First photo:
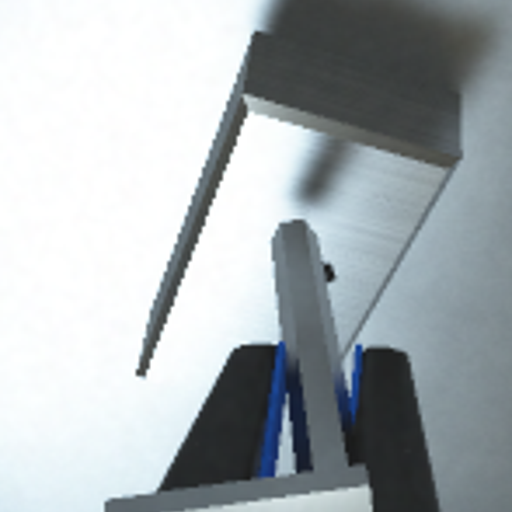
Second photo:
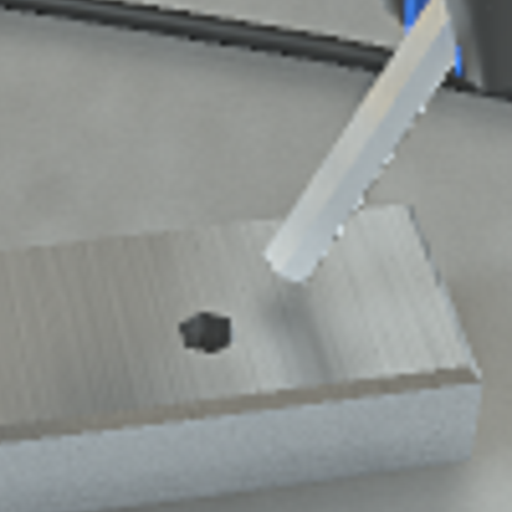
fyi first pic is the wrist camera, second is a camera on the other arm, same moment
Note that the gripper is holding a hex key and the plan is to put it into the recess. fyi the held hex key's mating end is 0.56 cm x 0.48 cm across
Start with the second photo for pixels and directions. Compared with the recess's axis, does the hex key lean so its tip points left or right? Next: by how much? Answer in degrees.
24.5° left
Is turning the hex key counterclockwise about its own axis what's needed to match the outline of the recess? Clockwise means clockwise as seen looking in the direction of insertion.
No
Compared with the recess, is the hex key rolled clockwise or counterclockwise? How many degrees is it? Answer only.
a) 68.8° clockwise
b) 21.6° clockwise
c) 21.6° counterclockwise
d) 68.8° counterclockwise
c
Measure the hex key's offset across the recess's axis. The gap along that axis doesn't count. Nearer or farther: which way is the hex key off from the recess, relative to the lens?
Farther
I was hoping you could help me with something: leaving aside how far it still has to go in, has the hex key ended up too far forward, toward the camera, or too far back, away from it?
back
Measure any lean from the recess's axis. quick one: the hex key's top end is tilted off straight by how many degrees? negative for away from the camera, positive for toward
-5.3°
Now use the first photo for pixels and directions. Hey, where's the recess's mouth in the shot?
[313, 273]
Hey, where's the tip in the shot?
[293, 237]
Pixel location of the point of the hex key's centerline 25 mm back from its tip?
[310, 345]
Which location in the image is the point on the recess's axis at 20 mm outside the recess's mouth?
[299, 409]
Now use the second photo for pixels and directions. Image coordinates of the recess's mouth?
[208, 332]
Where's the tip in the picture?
[286, 265]
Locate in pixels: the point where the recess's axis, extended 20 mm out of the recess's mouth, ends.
[215, 173]
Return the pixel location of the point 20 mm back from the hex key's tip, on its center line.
[387, 114]
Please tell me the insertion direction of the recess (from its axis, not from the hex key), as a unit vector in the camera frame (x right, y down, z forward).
[0.00, 0.72, 0.69]
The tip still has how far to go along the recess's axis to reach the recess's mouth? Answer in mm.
2.8 mm
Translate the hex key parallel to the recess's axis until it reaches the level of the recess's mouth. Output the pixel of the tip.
[285, 286]
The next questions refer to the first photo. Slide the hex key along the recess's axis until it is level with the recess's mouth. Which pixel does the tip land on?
[295, 220]
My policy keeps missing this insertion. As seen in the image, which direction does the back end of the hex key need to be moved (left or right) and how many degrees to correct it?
Left, 6.9 degrees
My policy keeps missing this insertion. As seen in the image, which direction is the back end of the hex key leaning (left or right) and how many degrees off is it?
Right, 6.9 degrees
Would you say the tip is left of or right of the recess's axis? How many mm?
2.9 mm left
